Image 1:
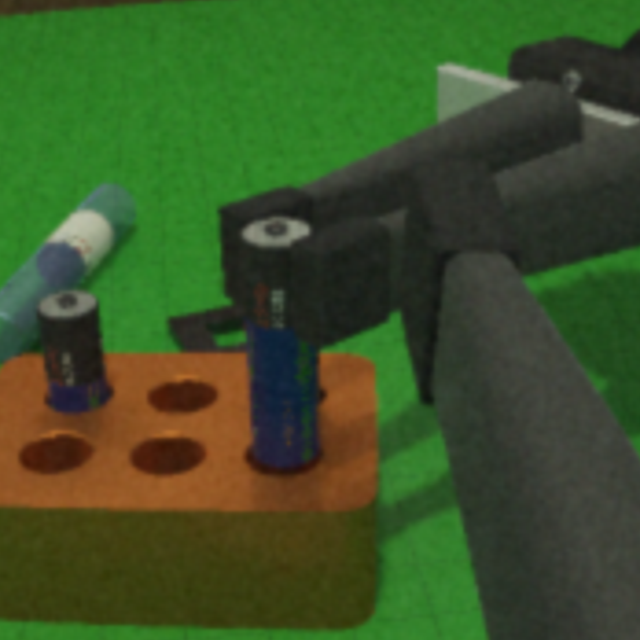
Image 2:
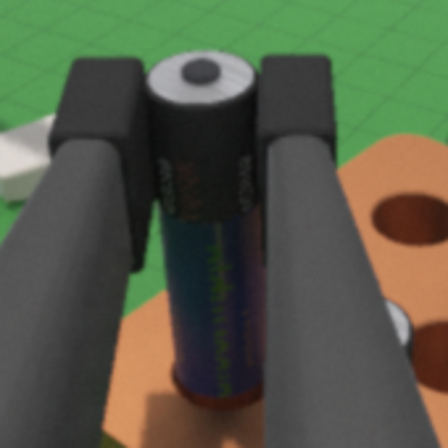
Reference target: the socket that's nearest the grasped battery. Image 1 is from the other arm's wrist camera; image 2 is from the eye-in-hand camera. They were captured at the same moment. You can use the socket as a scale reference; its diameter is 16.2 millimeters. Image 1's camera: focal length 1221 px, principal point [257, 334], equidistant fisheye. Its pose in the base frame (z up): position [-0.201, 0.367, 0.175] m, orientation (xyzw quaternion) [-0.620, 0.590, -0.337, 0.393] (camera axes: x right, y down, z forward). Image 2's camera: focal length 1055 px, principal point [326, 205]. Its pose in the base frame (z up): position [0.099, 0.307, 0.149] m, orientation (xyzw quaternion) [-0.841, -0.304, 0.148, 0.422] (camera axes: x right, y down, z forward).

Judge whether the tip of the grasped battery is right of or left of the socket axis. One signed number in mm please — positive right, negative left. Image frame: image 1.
1
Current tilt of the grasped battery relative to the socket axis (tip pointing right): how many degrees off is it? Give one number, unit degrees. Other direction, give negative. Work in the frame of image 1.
0
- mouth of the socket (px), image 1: [283, 454]
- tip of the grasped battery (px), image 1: [285, 449]
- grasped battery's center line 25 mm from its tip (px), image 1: [281, 345]
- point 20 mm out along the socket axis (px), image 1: [279, 372]
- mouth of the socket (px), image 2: [226, 369]
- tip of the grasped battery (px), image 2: [222, 364]
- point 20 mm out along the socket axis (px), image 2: [219, 269]
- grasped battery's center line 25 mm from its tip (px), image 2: [213, 235]
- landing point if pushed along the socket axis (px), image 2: [223, 370]
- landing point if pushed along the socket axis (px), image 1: [285, 454]
